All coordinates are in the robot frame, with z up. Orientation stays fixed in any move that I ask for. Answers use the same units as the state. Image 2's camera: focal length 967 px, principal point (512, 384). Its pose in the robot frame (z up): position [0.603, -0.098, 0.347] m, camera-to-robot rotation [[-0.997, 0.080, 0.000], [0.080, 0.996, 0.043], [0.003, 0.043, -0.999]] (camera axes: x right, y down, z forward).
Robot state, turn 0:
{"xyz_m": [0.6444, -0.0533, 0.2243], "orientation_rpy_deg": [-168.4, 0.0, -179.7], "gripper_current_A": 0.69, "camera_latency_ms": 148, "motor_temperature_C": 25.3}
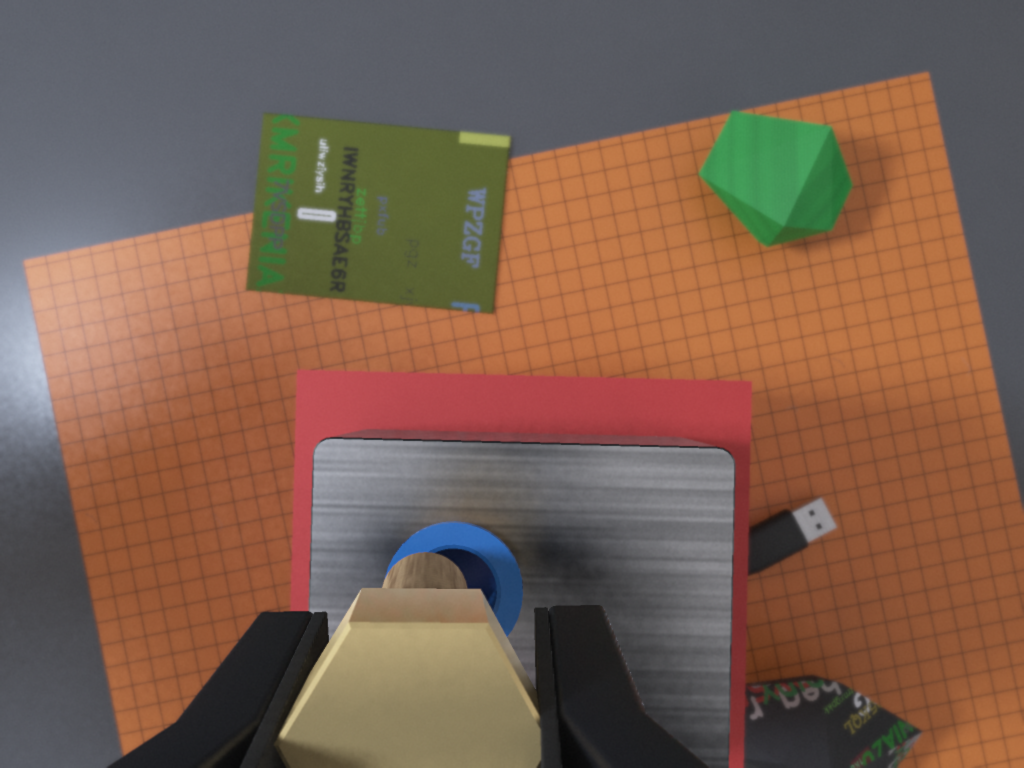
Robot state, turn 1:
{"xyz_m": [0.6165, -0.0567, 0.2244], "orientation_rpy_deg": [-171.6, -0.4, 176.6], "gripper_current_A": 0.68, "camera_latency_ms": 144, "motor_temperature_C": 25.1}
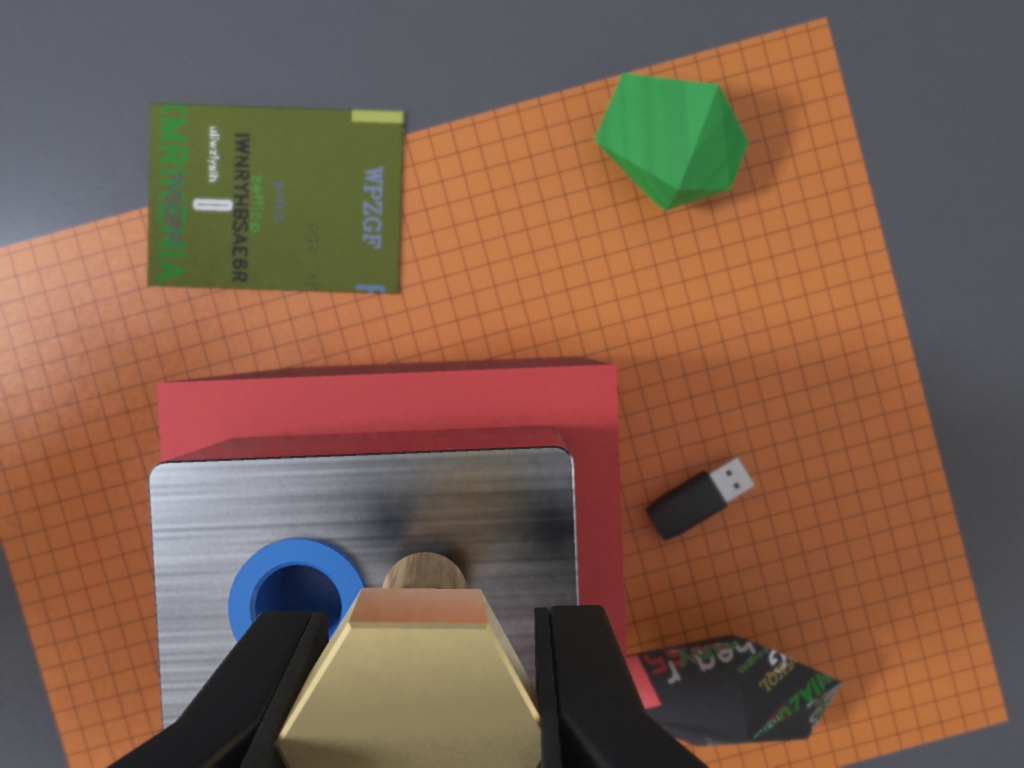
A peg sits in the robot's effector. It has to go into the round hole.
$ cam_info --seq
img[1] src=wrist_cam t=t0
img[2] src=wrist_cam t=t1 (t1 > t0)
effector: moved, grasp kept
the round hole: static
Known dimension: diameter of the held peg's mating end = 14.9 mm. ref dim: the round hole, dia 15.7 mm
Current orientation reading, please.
[-171.6, -0.4, 176.6]

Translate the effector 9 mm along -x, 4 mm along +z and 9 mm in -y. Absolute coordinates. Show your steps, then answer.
Now at [0.6165, -0.0567, 0.2244]
Move by [-0.0090, -0.0090, 0.0040]
x: 0.6165 - 0.0090 = 0.6075
y: -0.0567 - 0.0090 = -0.0657
z: 0.2244 + 0.0040 = 0.2284
So: [0.6075, -0.0657, 0.2284]

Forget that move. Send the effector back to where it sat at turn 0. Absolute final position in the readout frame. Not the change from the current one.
[0.6444, -0.0533, 0.2243]
